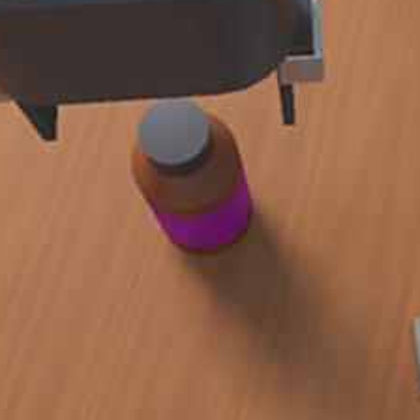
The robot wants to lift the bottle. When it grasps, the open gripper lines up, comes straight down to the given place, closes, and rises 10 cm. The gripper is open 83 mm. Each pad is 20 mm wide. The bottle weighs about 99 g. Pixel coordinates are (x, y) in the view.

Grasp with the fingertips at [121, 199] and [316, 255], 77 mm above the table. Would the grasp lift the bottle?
No.
